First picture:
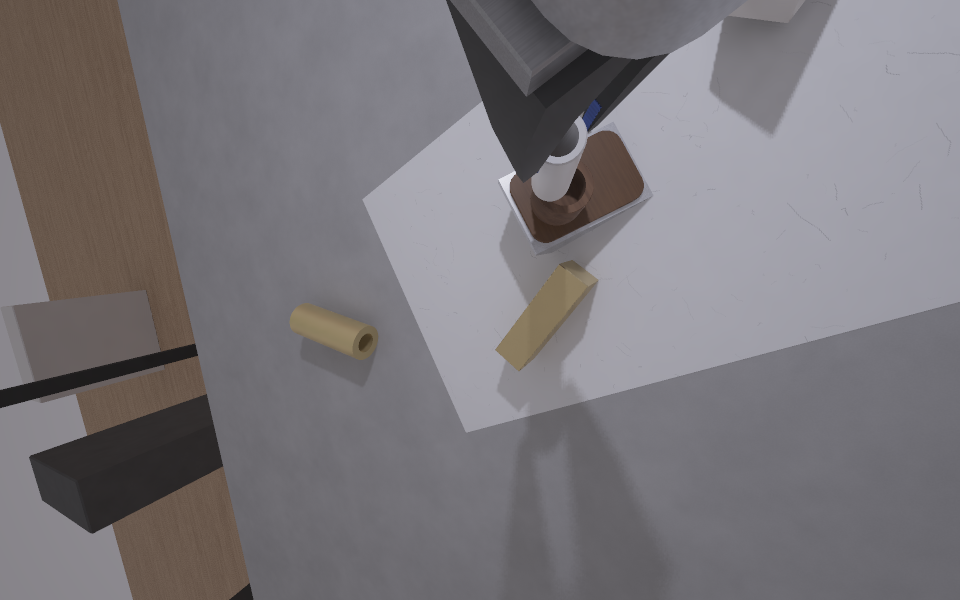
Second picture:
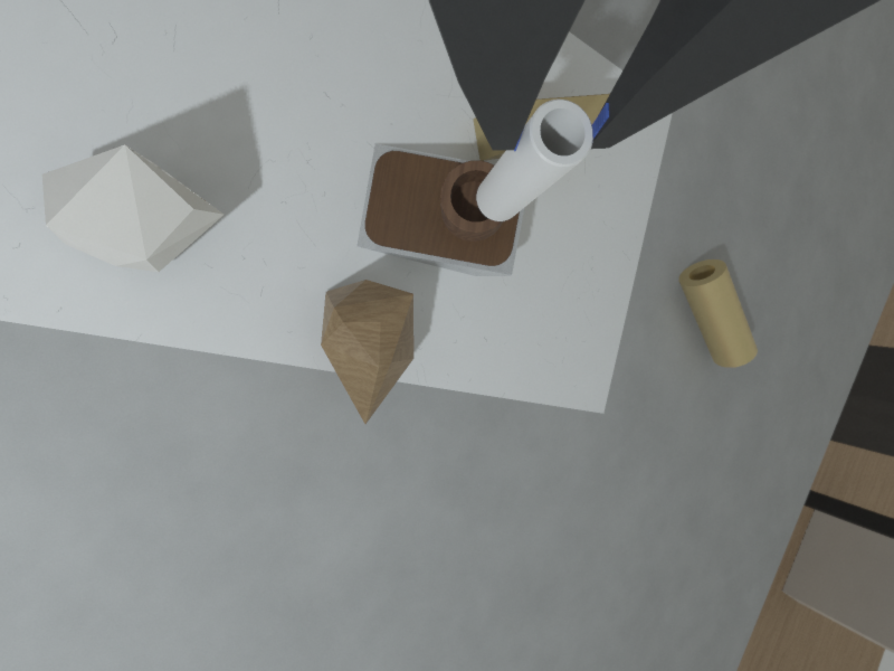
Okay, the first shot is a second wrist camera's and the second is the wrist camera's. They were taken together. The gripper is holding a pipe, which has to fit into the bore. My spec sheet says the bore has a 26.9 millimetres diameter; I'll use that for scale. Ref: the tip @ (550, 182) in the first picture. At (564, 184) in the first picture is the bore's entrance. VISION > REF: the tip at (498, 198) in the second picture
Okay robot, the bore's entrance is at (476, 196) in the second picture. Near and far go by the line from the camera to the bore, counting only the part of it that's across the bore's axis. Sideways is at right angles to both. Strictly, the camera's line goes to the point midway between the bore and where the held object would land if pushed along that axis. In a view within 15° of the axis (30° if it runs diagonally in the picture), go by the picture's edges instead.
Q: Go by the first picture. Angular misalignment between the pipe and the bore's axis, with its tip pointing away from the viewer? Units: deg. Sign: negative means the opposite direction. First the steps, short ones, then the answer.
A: If it were straight, the pipe would be seen about 23° from end-on
It's seen about 14° from end-on
Its tail end leans 23 - 14 = 9° toward the viewer, so its tip points away from the viewer
Answer: 9
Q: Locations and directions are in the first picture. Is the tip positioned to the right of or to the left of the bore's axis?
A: left
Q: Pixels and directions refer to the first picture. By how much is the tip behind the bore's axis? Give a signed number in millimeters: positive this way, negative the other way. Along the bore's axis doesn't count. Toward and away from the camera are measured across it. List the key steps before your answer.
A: The first picture: tip at (550, 182), bore at (564, 184)
The second picture: tip at (498, 198), bore at (476, 196)
Let g be the gap along the axis, d the offset away from the first picture's camera, and s the offset to the right in the first picture
s ≈ -8.6 mm
In the first picture it looks -2.4 mm out along the axis: 0.39 g + 0.92 d + 0.04 s = -2.4
In the second picture it looks 1.3 mm out along the axis: 0.26 g - 0.6 d + 0.75 s = 1.3
Solving: g = 12.5 mm, d = -7.5 mm
Answer: -7.5
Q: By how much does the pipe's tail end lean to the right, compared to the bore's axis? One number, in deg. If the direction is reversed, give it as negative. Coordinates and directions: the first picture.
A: -3
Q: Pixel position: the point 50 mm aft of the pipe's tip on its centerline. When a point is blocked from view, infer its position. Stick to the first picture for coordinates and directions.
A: (555, 156)
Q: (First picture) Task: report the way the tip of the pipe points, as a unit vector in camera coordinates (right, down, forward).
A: [0.15, -0.08, 0.99]
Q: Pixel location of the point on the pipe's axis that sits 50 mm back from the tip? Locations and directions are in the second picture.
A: (534, 161)
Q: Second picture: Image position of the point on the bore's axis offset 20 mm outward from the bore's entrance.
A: (478, 185)
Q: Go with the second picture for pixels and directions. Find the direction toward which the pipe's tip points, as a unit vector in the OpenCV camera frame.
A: [-0.17, 0.00, 0.99]
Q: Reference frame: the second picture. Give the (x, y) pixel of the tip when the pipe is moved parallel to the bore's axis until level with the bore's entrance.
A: (496, 204)
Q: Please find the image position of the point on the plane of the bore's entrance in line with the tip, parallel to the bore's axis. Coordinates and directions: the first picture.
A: (547, 189)
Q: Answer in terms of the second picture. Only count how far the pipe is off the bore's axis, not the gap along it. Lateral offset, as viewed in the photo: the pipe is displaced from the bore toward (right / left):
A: Right
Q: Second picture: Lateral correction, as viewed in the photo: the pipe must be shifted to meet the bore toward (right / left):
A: Left
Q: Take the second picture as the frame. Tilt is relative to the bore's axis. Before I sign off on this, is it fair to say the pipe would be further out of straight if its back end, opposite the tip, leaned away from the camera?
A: Yes
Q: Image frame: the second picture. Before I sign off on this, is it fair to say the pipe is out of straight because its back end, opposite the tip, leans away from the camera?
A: Yes
